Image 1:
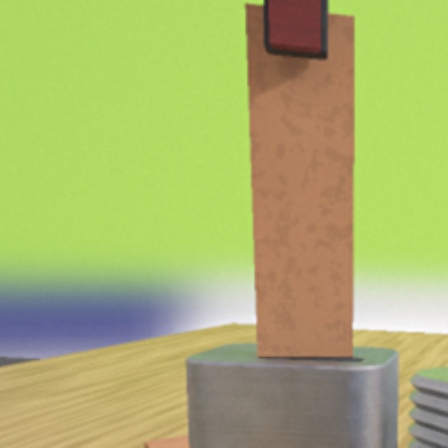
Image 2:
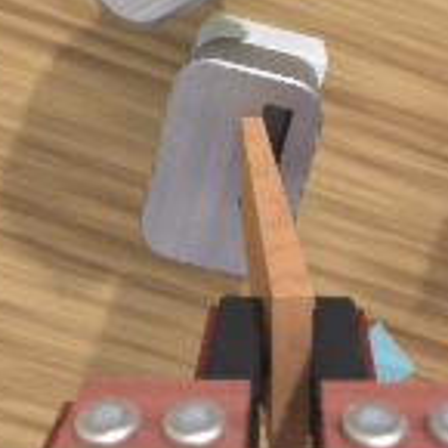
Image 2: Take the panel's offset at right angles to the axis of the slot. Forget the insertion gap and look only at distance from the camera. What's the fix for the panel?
Move it toward the camera.

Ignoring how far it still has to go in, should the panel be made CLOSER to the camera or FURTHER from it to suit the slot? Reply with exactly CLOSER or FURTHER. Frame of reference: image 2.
CLOSER

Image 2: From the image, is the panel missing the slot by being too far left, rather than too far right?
Yes

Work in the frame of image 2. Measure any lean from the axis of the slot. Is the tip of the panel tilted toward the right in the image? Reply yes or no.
no

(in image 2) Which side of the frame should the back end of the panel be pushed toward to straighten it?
Left

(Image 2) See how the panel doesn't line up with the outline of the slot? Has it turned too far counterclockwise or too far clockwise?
counterclockwise

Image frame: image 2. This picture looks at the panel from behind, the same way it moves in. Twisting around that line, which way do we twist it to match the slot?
Clockwise.

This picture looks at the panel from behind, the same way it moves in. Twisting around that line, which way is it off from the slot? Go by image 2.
Counterclockwise.
